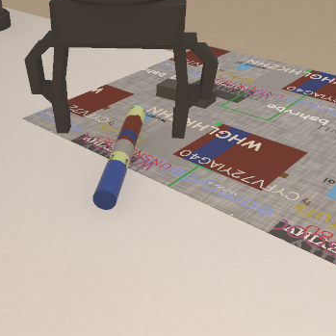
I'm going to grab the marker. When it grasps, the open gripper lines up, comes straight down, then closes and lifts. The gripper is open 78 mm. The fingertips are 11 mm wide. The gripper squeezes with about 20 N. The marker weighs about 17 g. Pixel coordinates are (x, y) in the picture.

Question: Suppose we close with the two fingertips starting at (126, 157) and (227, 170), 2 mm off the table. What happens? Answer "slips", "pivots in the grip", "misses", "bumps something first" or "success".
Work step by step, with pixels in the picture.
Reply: Way in: a finger hits the marker at (121, 145).
Answer: bumps something first
